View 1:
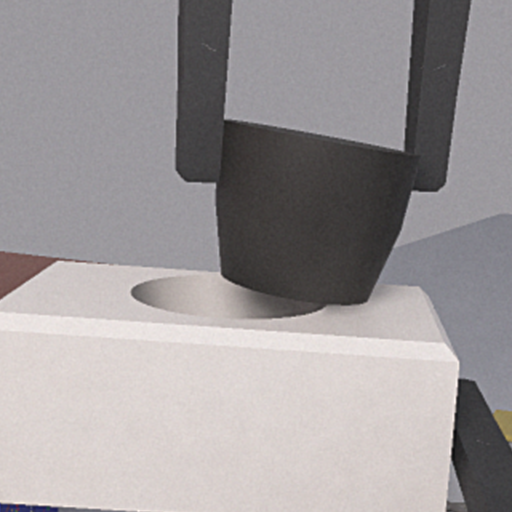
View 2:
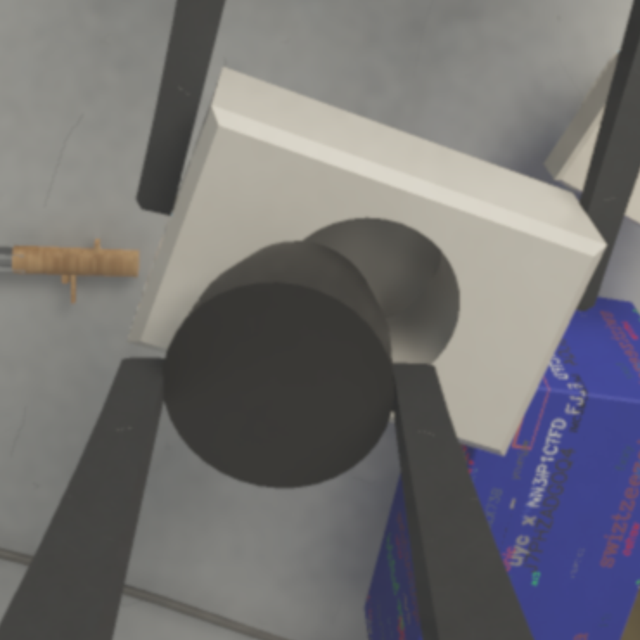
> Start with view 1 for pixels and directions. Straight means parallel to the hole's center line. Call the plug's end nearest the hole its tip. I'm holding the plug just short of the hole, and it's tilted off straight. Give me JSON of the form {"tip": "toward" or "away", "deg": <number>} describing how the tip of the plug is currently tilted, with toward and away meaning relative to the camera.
{"tip": "toward", "deg": 2}
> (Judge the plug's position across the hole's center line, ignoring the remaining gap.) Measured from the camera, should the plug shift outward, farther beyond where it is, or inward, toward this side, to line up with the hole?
Inward
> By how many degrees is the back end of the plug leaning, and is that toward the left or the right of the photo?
6°, toward the right.
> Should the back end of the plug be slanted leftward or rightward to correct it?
It should be slanted leftward.
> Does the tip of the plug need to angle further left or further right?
Further right
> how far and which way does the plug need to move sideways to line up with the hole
11 mm left
